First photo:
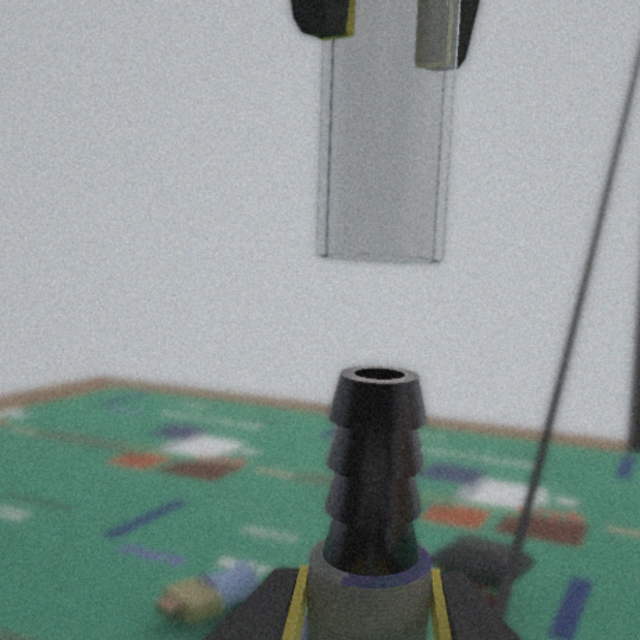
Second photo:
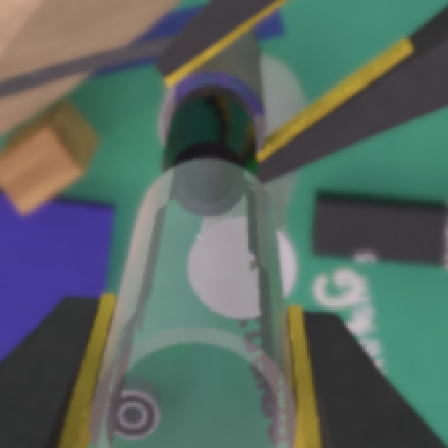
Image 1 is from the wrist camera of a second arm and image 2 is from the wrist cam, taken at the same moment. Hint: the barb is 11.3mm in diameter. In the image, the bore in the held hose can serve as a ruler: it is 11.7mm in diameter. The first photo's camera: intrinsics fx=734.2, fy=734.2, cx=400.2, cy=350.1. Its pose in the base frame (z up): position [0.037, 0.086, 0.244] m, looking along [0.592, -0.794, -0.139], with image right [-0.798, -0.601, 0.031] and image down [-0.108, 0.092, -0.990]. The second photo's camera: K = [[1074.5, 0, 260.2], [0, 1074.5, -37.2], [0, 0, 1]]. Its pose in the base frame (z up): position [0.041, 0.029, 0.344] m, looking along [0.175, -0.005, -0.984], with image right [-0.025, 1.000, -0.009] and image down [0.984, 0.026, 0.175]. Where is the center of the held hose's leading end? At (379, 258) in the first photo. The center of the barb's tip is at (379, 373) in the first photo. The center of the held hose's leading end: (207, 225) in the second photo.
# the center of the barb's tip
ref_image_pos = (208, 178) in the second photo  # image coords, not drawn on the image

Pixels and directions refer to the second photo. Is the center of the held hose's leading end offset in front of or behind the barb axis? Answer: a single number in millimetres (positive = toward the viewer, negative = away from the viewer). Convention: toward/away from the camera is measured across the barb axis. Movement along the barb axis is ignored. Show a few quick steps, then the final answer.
The second photo: leading end at (207, 225), barb at (208, 178)
The first photo: leading end at (379, 258), barb at (379, 373)
Let g be the gap along the axis, d the offset away from the second photo's camera, and s the offset to the right in the second photo
s ≈ 0.3 mm
In the second photo it looks 4.5 mm out along the axis: 0.32 g + 0.95 d = 4.5
In the first photo it looks 12.3 mm out along the axis: 0.97 g + 0.15 d - 0.17 s = 12.3
Solving: g = 12.7 mm, d = 0.5 mm
So: -0.5
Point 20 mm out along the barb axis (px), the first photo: (388, 188)
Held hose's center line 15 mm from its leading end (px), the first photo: (386, 112)
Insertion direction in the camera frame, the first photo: [-0.05, 0.98, 0.19]
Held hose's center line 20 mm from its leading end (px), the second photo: (201, 315)
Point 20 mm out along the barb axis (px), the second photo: (203, 248)
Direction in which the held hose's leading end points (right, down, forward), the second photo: [-0.02, -0.13, 0.99]
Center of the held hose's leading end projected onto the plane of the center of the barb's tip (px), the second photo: (210, 183)
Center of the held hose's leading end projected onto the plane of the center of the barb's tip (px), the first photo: (374, 373)
